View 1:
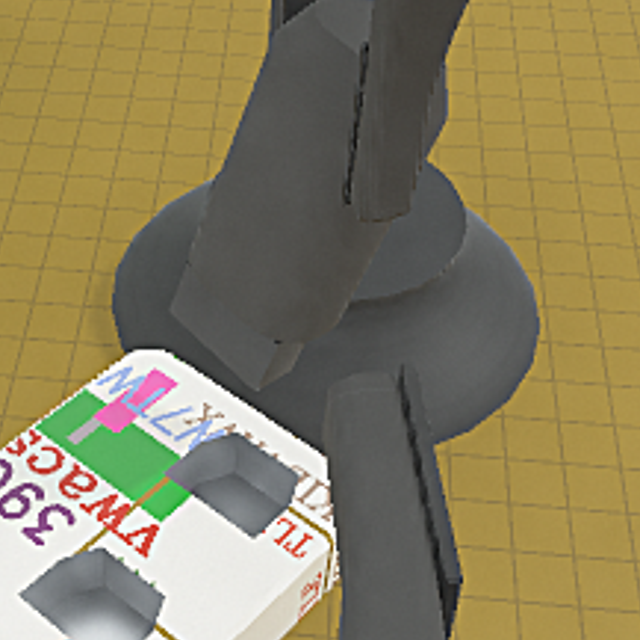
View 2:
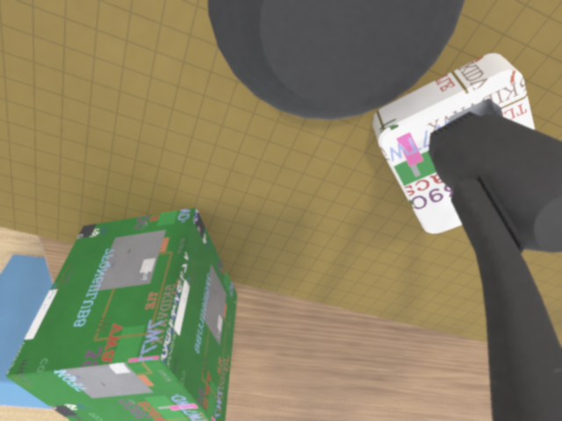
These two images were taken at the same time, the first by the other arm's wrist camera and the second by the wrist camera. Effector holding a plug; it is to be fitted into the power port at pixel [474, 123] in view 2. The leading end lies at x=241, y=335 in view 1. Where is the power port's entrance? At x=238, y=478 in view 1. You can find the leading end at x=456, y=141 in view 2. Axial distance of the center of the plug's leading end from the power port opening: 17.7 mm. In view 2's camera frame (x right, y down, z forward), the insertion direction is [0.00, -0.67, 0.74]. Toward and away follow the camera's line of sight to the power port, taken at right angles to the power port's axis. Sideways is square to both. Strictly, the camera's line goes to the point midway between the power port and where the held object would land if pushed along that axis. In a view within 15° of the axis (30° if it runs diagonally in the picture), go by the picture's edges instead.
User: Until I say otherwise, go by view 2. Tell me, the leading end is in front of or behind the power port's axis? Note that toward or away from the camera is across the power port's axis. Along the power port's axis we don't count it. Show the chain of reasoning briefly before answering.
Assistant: View 2: leading end at x=456, y=141, power port at x=474, y=123
View 1: leading end at x=241, y=335, power port at x=238, y=478
Let g be the gap along the axis, d the offset away from view 2's camera, and s the offset to the right in view 2
s ≈ -7.3 mm
In view 2 it looks 1.8 mm out along the axis: 0.62 g + 0.78 d + 0.03 s = 1.8
In view 1 it looks 21.6 mm out along the axis: 0.63 g - 0.68 d - 0.38 s = 21.6
Solving: g = 17.6 mm, d = -11.4 mm
Answer: In front
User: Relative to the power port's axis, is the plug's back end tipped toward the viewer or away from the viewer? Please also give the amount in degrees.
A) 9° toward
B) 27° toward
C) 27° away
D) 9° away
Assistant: A
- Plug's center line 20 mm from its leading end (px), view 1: x=287, y=235
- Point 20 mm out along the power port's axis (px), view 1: x=243, y=390
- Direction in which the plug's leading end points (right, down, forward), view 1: [-0.29, 0.61, 0.74]
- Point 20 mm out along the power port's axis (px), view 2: x=496, y=155
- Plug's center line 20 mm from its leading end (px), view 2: x=490, y=162
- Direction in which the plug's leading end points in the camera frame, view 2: [-0.07, -0.45, 0.89]
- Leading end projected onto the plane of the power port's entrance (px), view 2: x=440, y=113
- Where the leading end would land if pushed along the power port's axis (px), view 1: x=237, y=413
